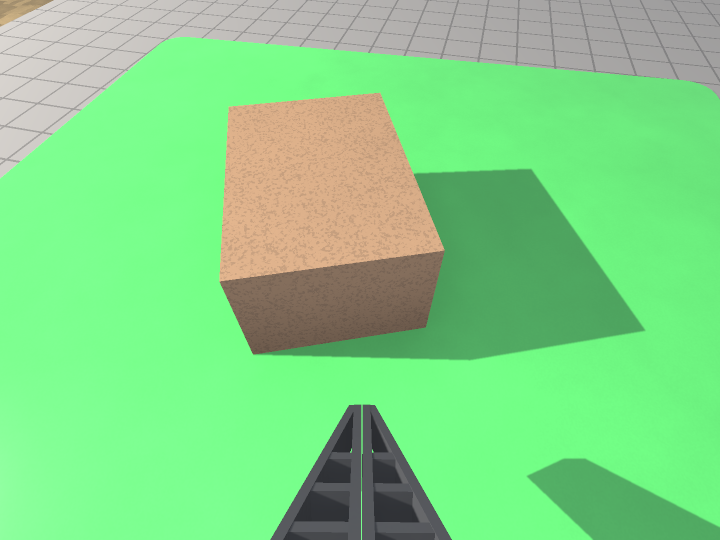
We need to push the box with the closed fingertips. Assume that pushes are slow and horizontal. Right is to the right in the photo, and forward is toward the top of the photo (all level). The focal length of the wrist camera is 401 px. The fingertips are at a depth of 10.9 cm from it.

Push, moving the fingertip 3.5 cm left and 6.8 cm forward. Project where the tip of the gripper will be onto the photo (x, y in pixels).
[269, 238]

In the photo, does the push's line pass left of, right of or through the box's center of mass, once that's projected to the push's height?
Left of it

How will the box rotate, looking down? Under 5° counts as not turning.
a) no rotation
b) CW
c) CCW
b
